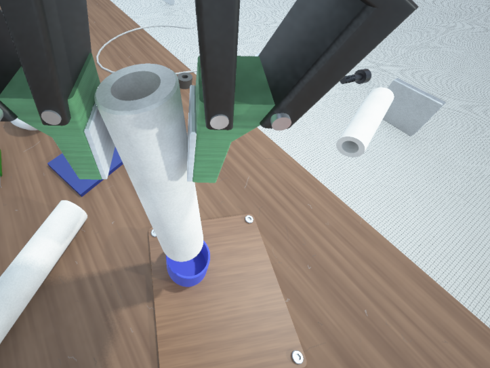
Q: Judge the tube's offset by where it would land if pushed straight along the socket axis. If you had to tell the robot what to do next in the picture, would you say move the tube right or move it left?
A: I'd say move it right.
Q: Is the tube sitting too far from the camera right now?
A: No
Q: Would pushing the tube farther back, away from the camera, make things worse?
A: No
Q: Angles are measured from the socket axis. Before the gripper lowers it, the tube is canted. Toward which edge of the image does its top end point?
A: Left
